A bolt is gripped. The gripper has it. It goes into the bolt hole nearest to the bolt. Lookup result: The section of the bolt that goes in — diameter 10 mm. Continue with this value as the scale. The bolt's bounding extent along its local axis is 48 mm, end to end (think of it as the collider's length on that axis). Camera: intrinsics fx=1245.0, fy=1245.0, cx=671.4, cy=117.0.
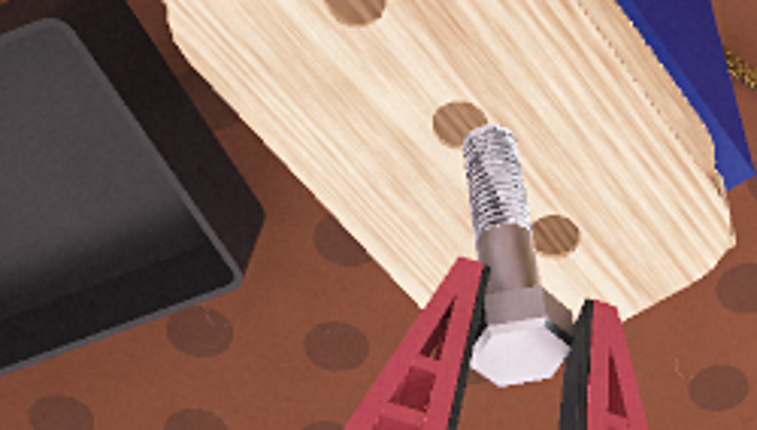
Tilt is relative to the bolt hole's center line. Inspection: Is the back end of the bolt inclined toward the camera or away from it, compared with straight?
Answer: The back end is inclined 13° away from the camera.
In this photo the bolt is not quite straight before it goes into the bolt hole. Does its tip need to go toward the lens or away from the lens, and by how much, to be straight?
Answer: Away from the lens, 13°
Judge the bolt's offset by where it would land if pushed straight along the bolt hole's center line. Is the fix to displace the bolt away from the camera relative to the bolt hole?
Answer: Yes
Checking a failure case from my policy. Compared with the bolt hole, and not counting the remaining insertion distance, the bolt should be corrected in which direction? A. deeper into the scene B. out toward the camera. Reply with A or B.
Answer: A
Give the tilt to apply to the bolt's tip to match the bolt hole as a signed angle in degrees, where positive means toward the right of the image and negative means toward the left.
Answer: +10°
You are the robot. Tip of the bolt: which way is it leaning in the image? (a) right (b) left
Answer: b
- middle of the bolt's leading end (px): (489, 142)
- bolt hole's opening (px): (460, 126)
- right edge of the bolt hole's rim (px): (488, 129)
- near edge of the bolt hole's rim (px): (463, 101)
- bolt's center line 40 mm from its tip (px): (515, 317)
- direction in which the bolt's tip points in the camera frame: [-0.21, -0.68, 0.70]
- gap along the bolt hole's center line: 16 mm
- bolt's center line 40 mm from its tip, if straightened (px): (476, 273)
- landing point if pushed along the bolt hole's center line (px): (493, 100)
